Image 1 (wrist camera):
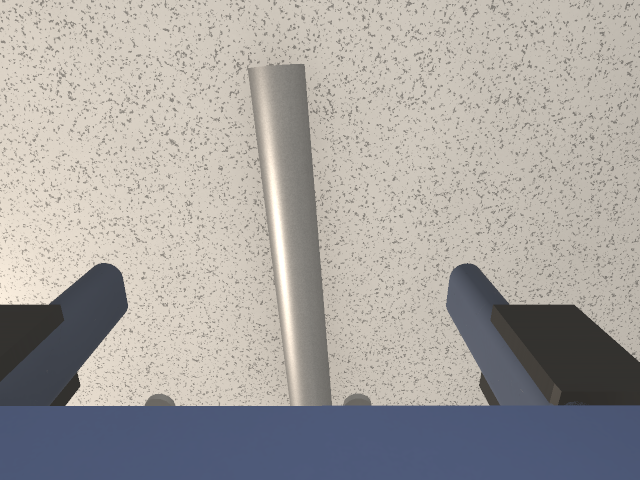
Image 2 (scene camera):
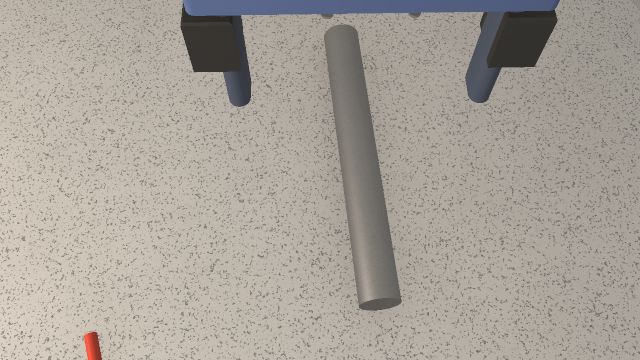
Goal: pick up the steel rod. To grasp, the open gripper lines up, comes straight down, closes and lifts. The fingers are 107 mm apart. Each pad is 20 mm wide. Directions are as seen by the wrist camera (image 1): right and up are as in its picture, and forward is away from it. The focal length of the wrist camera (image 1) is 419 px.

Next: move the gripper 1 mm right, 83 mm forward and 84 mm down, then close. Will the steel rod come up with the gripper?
No.

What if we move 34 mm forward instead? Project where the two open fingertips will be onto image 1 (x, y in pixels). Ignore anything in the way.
[164, 279] and [422, 280]

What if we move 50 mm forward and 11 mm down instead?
[177, 301] and [413, 301]

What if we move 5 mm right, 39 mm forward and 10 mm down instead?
[180, 302] and [430, 302]

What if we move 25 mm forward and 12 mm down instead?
[155, 313] and [428, 313]

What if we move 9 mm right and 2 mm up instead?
[154, 284] and [475, 284]

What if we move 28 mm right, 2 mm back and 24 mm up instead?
[207, 216] and [532, 216]
